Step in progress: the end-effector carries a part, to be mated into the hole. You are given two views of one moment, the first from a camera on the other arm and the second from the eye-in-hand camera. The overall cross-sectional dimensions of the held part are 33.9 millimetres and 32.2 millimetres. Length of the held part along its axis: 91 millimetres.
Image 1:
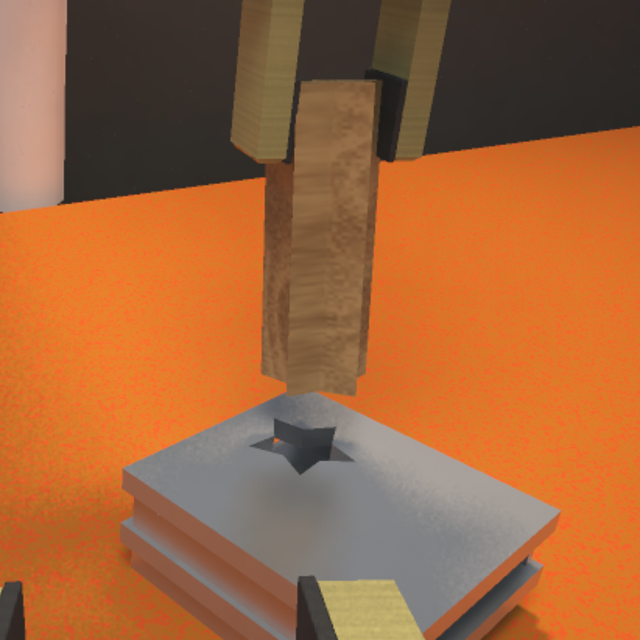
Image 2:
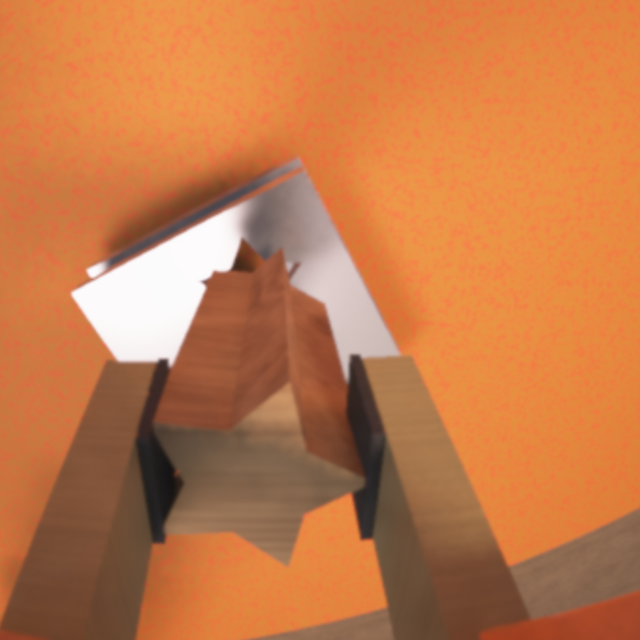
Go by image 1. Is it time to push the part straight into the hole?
No. Swing the part's rear end 5.4 degrees to the right and 6.2 degrees nearer to the camera, pivoting on its leading end. Turn it 27.7 degrees anticlockwise, as seen from its rear end. Shift the part 0.9 mm to the left and 5.3 mm nearer to the camera. Then push it straight in.
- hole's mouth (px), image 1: (302, 444)
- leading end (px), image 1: (315, 379)
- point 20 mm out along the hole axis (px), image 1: (310, 391)
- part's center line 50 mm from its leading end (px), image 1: (322, 224)
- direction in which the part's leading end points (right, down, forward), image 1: [0.02, 0.94, 0.33]
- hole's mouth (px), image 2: (252, 287)
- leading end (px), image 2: (263, 304)
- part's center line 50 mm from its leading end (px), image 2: (258, 374)
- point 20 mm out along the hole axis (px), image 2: (252, 315)
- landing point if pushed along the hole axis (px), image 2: (262, 275)
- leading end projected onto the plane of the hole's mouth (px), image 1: (306, 436)
